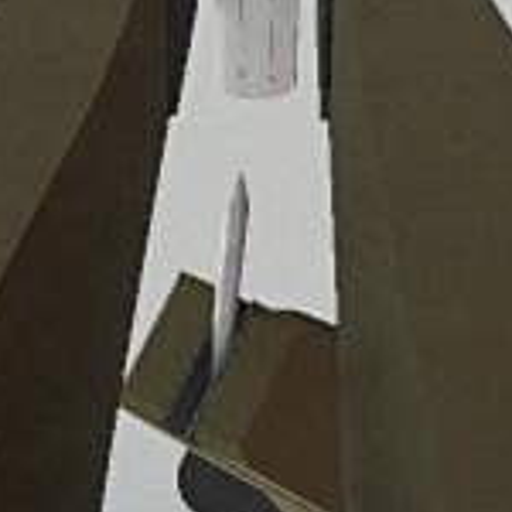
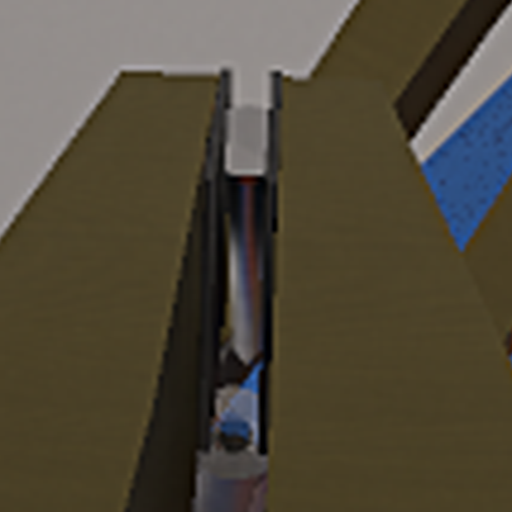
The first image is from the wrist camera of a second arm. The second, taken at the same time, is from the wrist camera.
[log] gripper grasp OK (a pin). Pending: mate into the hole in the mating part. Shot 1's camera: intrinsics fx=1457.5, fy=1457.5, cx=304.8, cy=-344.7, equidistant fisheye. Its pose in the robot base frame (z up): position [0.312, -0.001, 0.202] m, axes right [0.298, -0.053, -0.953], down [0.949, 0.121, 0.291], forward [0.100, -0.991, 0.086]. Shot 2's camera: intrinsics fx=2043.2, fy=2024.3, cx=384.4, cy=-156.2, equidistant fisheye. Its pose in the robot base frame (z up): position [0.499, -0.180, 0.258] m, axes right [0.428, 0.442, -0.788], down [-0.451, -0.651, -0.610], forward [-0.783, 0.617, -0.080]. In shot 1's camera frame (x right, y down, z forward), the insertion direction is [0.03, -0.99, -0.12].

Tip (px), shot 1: [241, 172]
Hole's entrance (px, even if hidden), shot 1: [254, 82]
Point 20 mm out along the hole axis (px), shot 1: [250, 269]
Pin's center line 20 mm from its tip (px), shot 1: [222, 344]
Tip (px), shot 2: [247, 361]
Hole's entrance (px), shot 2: [234, 432]
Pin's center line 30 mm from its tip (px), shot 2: [247, 148]
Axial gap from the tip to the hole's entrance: 8 mm
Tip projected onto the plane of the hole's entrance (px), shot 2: [237, 406]
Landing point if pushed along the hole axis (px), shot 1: [242, 90]
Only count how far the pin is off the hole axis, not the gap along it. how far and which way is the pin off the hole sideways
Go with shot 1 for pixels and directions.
1 mm left
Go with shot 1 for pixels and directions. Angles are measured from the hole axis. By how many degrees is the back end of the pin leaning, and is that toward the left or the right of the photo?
4.5°, toward the left.
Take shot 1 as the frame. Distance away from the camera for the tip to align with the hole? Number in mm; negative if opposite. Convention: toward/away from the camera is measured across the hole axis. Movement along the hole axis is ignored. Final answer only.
2
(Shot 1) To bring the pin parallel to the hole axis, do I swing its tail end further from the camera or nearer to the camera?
Nearer
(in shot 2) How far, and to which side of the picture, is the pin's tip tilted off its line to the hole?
5.1° to the right
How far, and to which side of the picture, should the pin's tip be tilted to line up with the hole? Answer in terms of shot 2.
5.1° to the left
